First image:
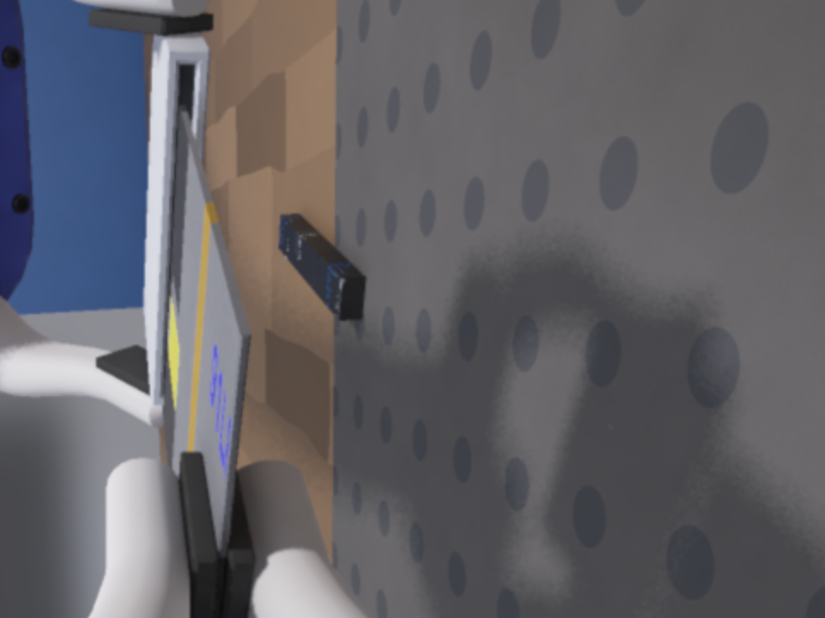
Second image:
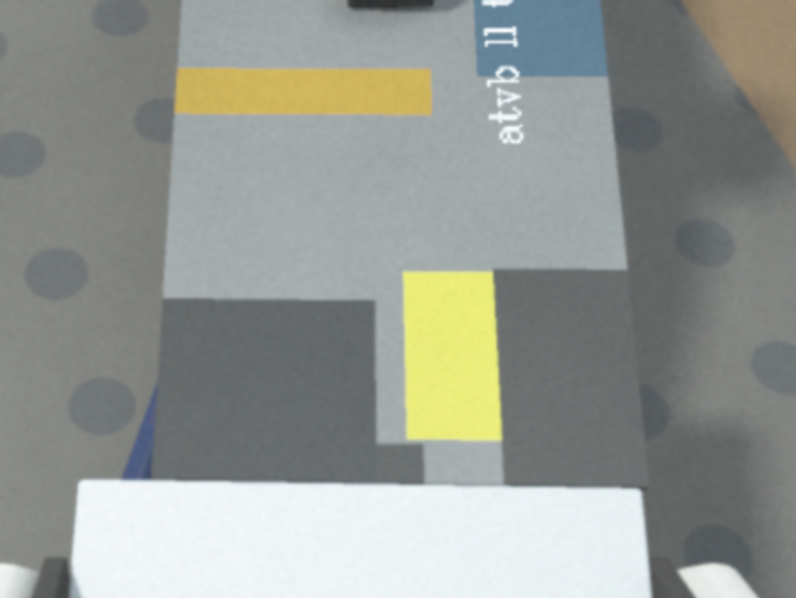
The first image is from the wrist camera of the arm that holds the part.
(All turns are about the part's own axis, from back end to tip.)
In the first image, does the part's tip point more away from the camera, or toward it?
away

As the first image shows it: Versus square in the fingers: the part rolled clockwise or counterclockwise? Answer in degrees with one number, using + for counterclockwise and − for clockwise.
0
